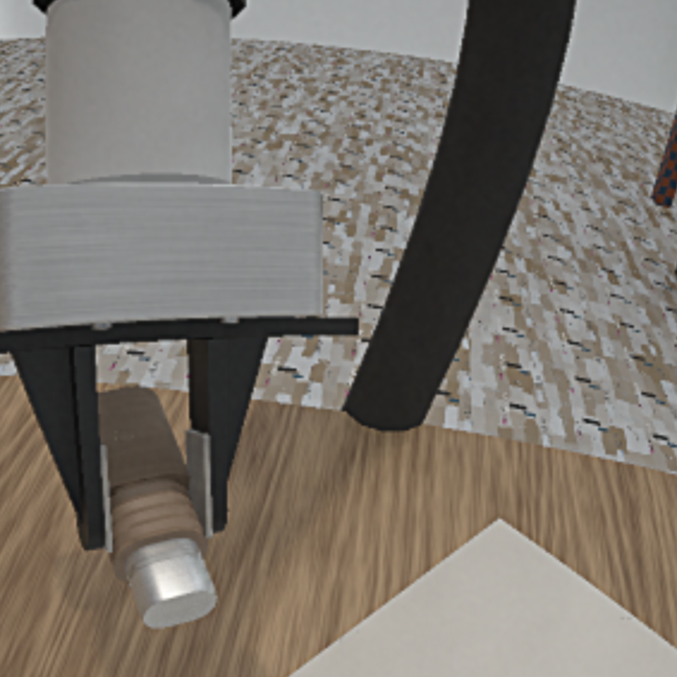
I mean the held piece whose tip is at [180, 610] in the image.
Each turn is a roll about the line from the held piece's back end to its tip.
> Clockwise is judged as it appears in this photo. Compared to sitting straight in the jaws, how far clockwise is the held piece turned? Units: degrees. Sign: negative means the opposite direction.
-9.1
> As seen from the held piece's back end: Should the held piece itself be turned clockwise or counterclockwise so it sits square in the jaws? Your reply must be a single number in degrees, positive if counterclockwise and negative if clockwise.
9.1
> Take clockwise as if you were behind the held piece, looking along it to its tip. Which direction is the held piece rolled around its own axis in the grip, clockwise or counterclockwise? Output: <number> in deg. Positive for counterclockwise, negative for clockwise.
-9.1
